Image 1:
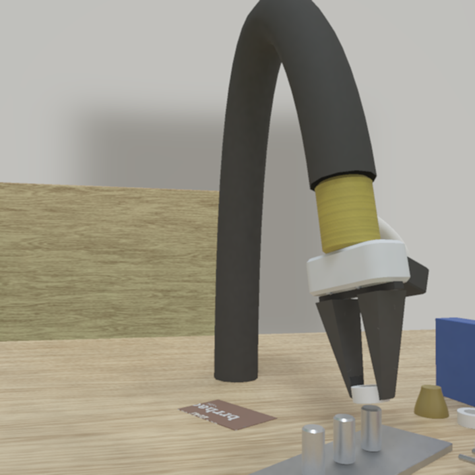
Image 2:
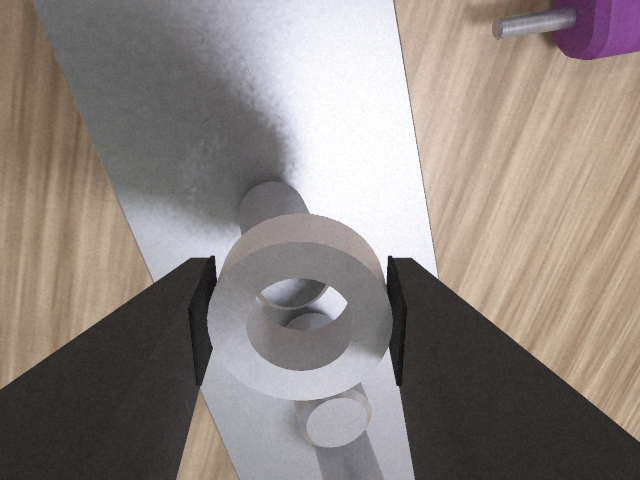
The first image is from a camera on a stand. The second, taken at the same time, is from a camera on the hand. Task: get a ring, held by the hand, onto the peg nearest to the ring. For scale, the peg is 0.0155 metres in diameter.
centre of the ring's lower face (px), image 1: (371, 401)
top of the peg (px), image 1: (371, 407)
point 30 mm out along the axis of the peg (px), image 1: (371, 367)
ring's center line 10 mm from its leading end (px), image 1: (369, 388)
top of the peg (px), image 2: (293, 275)
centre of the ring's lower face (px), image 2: (302, 289)
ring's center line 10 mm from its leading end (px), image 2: (300, 320)
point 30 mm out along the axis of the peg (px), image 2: (328, 382)
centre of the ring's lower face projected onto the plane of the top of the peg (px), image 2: (298, 277)
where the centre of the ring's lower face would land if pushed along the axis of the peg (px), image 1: (371, 407)
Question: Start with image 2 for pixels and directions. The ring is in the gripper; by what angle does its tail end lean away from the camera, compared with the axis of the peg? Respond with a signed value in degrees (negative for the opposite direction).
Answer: -3
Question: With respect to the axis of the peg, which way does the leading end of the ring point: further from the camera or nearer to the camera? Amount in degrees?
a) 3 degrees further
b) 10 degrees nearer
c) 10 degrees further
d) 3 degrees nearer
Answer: a
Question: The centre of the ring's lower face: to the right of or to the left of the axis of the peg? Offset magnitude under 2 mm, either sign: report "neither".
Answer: neither
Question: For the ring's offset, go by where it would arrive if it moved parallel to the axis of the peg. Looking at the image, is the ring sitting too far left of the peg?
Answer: No
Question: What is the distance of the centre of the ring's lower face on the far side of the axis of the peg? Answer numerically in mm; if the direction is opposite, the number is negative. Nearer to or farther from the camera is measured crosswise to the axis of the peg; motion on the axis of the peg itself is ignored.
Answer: 0.7
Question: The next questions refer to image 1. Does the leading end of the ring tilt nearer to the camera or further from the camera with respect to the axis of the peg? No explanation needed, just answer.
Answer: nearer
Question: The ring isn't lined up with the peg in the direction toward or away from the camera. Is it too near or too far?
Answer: Too near
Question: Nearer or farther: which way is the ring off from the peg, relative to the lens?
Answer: Nearer
